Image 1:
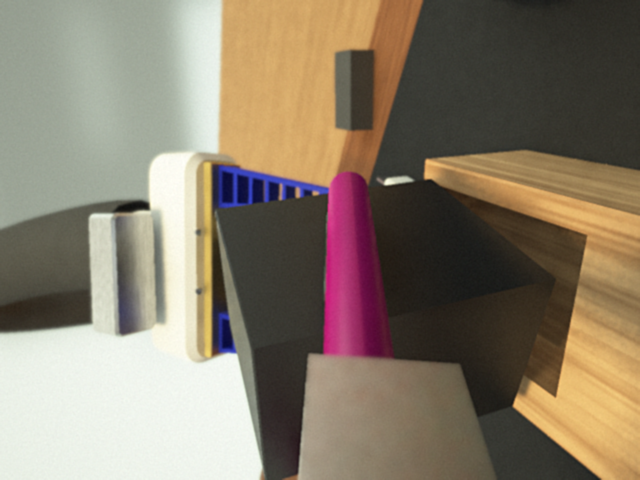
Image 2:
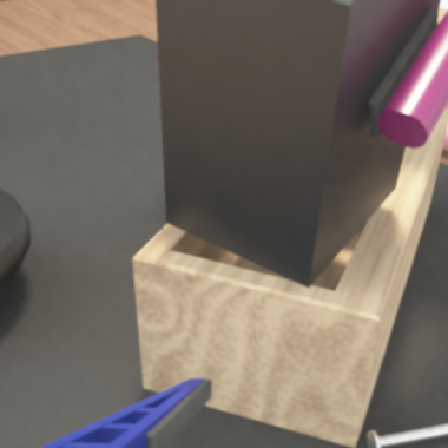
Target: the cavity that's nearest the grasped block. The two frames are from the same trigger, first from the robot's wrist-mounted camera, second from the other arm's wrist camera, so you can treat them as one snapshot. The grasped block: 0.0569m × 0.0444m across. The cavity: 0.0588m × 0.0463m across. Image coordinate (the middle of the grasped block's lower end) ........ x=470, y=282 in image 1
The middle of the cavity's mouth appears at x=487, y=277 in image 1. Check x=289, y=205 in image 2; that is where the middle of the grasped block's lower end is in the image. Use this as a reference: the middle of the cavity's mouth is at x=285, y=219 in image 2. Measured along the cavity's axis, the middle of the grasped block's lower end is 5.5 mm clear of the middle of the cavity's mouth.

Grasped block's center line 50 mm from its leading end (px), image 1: x=313, y=317
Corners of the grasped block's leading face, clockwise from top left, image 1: x=433, y=180, x=556, y=278, x=513, y=403, x=418, y=285
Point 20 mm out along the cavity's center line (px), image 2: x=290, y=157
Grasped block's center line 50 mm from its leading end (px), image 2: x=308, y=36
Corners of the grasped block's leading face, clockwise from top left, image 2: x=168, y=223, x=275, y=142, x=394, y=189, x=307, y=287
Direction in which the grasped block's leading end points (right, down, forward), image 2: [-0.13, 0.74, 0.66]
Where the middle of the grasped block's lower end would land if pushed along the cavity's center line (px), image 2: x=288, y=221
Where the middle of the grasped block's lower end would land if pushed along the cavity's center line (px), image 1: x=484, y=279

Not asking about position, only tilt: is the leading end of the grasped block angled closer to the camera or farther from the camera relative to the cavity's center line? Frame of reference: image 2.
Farther

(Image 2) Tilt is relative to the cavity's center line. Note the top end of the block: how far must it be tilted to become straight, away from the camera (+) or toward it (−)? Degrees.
7°

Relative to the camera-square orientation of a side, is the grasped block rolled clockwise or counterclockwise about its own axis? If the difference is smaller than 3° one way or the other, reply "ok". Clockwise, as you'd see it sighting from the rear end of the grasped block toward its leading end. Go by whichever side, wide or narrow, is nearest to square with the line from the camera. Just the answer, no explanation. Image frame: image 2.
Clockwise

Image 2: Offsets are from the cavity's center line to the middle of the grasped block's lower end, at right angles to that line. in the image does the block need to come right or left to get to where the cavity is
left

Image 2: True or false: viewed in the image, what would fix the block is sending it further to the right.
False

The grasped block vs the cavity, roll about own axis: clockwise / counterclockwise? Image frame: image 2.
Clockwise

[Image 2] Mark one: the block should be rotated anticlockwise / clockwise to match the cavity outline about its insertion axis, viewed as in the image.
anticlockwise

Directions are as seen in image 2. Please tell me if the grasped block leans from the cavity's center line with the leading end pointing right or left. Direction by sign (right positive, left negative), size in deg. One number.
-1

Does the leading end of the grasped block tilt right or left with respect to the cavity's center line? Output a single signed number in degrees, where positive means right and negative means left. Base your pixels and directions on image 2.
-1

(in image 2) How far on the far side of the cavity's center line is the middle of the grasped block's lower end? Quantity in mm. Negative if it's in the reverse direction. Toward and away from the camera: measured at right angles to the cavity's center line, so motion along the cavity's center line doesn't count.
-1.4

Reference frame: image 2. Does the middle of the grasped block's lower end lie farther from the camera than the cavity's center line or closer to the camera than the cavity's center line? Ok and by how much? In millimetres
Closer, 1.4 mm
